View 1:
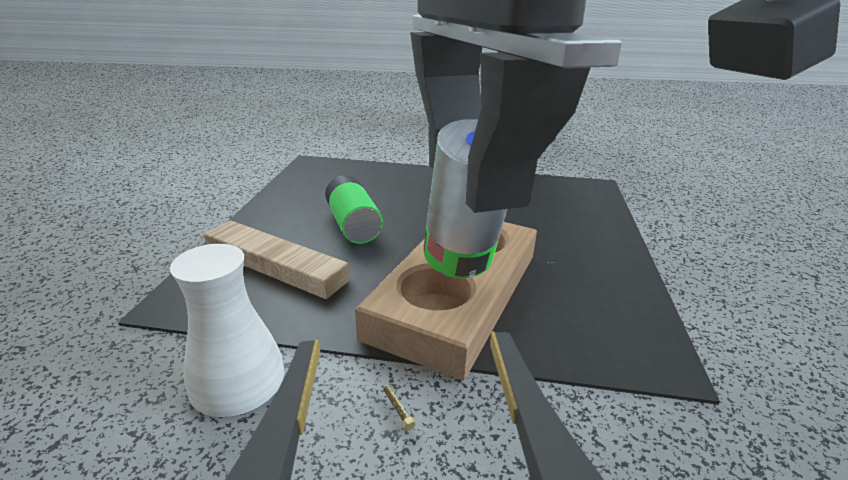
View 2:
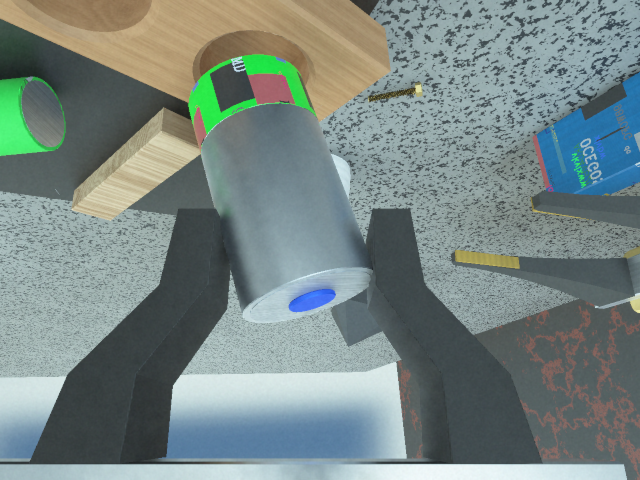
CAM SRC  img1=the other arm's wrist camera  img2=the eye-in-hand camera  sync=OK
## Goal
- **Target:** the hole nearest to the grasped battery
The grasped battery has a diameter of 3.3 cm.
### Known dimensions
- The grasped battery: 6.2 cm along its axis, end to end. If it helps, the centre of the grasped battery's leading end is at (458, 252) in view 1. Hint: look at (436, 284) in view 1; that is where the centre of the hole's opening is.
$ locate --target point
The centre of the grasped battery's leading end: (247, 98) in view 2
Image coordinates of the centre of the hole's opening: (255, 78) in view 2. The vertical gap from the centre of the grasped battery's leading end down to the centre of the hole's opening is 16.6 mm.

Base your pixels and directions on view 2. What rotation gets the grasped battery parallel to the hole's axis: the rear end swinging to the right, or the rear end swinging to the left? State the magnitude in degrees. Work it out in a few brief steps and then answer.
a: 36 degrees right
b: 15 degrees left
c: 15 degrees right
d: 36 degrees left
Tip at (247, 98)
50 mm back along its center line: (298, 256)
If it were straight, that would be at (246, 265)
The difference has a component of 51.9 px to the right
At about 4.12 px/mm, that's 51.9 / 4.12 = 12.6 mm
Its rear end leans asin(12.6 / 50) = 15° that way, so its tip points to the left
=> b
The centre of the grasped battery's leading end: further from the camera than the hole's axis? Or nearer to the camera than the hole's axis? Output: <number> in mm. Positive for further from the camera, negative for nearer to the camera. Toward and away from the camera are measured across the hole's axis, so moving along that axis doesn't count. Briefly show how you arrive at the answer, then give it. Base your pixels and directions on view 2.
View 2: tip at (247, 98), hole at (255, 78)
View 1: tip at (458, 252), hole at (436, 284)
Let g be the gap along the axis, d the offset away from view 2's camera, and s the offset to the right in view 2
s ≈ -2.2 mm
In view 2 it looks 5.6 mm out along the axis: 0.75 g + 0.66 d + 0.01 s = 5.6
In view 1 it looks 9.6 mm across the axis (right is positive): -0.98 d + 0.19 s = 9.6
Solving: g = 16.5 mm, d = -10.2 mm
=> -10.2
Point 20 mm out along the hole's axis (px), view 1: (437, 249)
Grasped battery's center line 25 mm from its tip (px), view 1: (466, 212)
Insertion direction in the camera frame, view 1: [-0.02, 0.86, 0.51]
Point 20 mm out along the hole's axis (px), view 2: (255, 130)
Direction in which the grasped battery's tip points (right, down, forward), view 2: [-0.31, -0.88, 0.36]
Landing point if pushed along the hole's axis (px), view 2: (248, 53)
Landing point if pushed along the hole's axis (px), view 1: (456, 280)
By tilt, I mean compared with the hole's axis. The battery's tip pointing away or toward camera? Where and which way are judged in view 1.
away
